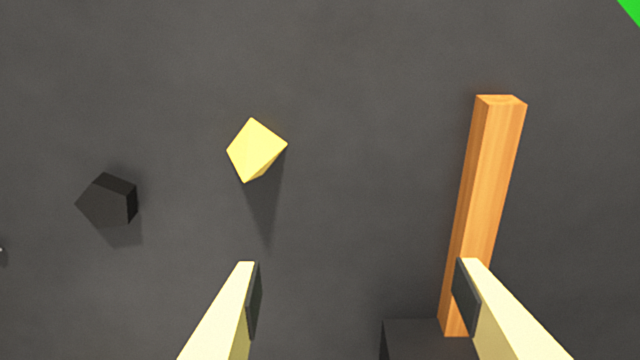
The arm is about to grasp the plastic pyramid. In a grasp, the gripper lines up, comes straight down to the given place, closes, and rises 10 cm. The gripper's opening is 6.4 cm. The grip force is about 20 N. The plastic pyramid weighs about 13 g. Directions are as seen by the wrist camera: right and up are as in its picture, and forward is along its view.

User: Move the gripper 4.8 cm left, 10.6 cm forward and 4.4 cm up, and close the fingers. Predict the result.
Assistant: It's held firmly, and lifts cleanly.
